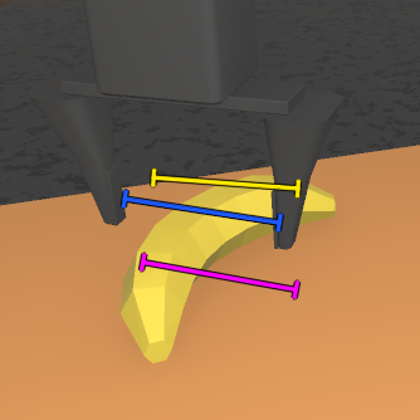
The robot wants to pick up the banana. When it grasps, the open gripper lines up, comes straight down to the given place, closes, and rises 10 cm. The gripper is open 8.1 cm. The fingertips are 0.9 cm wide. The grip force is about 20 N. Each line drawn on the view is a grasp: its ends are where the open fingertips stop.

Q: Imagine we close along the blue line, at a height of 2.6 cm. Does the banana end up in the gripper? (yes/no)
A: no
